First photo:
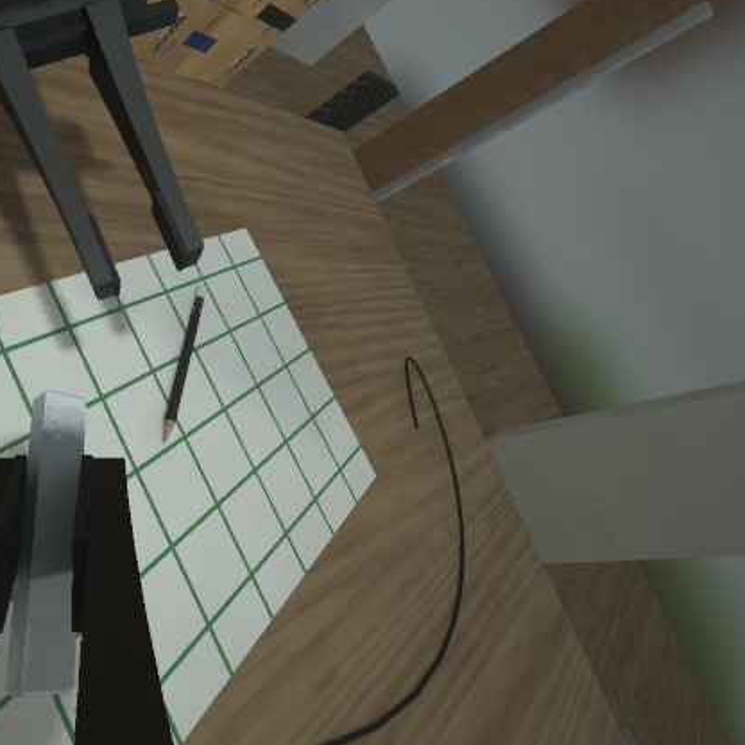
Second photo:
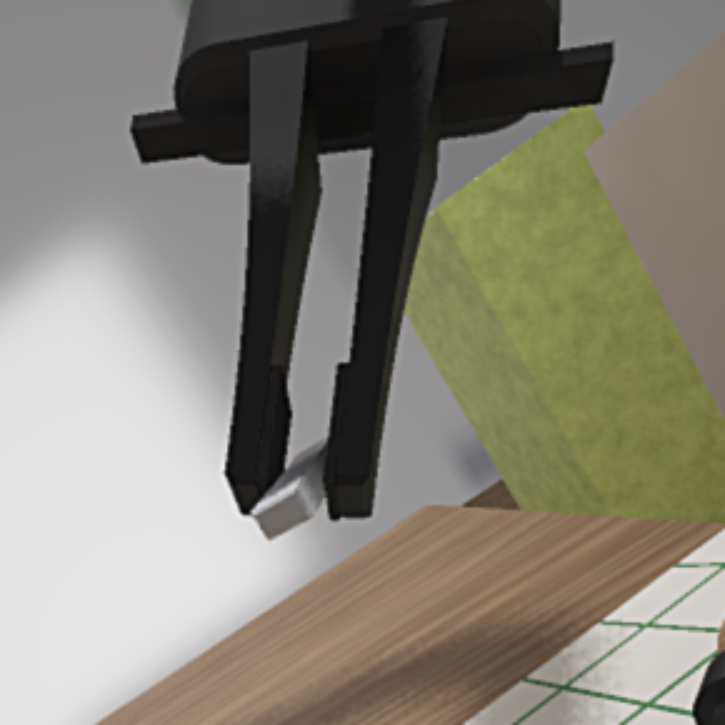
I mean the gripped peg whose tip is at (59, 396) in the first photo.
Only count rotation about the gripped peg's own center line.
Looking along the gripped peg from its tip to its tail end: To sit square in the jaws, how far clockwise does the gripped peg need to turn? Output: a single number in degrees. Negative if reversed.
+31.3
